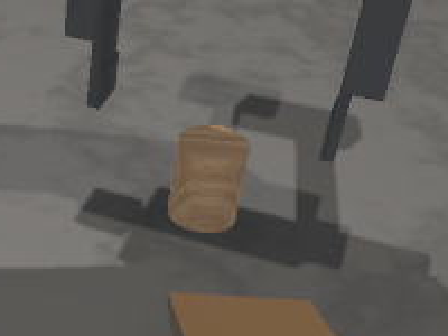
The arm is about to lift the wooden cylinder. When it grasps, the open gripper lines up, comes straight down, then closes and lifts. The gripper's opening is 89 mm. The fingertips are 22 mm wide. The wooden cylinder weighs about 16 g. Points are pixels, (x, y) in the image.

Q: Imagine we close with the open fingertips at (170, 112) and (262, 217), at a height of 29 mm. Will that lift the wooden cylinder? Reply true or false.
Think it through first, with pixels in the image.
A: Way in: clear.
The fingers overlap it by 8 mm from their tips.
Width at the pads: 29 mm
Once gripped, the pads press on it head-on.
Weight: about 16 g
Center of mass: (207, 178), 0 mm horizontally from the middle of where it's gripped
The pads can hold that.
Answer: true
